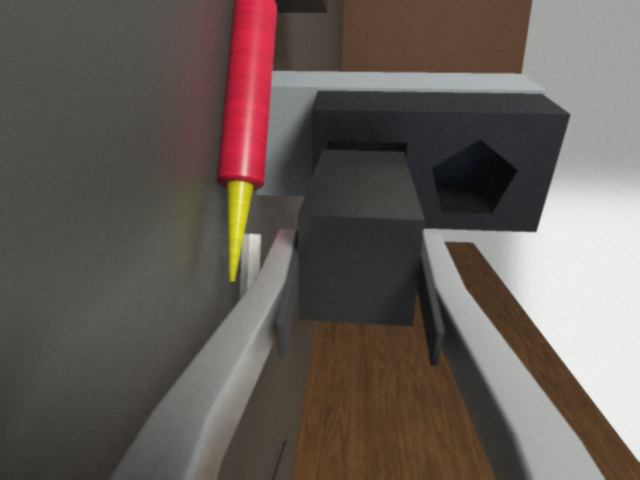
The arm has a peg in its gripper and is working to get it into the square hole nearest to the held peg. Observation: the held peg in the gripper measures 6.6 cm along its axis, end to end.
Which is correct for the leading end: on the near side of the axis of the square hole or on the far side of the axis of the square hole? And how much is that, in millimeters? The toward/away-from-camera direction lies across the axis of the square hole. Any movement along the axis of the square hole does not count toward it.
Near side, 2 mm
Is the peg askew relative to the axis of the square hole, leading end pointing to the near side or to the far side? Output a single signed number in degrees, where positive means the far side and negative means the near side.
+7
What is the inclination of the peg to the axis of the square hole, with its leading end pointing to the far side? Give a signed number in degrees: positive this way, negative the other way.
+7
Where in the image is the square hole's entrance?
(365, 178)
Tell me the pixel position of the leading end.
(361, 189)
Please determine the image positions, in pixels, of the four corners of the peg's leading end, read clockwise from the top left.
(322, 149), (403, 152), (397, 226), (322, 223)
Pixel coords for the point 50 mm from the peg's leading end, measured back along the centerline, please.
(358, 245)
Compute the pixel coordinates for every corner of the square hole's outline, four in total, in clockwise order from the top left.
(327, 141), (407, 142), (400, 213), (327, 211)
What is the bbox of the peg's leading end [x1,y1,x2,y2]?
[322, 149, 403, 226]
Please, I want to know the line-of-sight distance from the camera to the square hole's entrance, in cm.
18.6 cm
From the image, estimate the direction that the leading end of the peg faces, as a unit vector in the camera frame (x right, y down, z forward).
[0.10, -0.41, 0.91]
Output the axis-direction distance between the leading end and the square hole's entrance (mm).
14 mm
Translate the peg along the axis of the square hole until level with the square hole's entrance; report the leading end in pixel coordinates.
(361, 174)
